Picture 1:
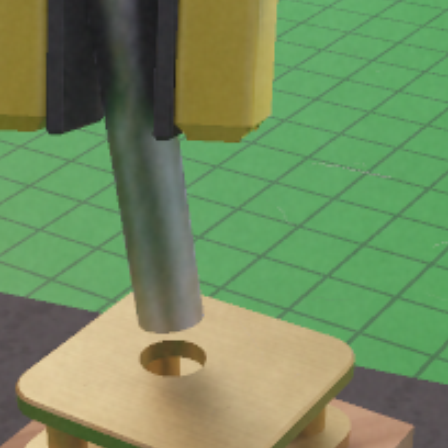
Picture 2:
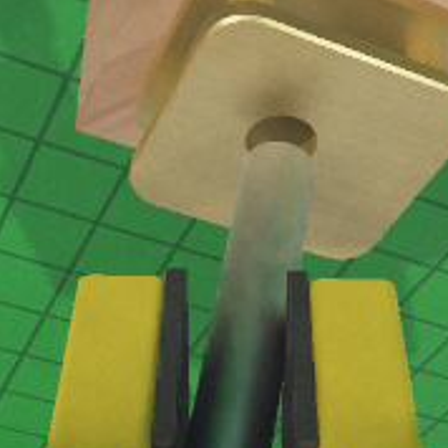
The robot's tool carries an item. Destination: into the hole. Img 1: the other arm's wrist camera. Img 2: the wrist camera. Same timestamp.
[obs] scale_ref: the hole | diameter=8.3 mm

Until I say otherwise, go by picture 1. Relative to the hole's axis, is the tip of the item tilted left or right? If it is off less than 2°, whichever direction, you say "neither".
right
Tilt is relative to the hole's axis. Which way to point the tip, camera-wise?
Away from the camera.
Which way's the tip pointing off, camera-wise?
Toward the camera.
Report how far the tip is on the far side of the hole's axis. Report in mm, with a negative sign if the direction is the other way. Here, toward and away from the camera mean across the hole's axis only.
1.0
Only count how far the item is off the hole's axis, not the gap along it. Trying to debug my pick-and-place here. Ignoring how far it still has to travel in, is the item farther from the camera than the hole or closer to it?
Farther
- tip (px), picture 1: (170, 318)
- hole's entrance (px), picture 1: (172, 357)
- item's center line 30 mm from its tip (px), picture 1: (134, 77)
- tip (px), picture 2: (279, 169)
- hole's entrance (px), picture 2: (281, 141)
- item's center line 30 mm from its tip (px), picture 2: (241, 378)
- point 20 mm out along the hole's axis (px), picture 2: (282, 281)
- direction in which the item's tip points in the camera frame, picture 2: [0.13, -0.80, 0.59]
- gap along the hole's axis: 5.1 mm
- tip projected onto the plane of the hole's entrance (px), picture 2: (279, 136)
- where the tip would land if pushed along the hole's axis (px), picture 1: (171, 353)
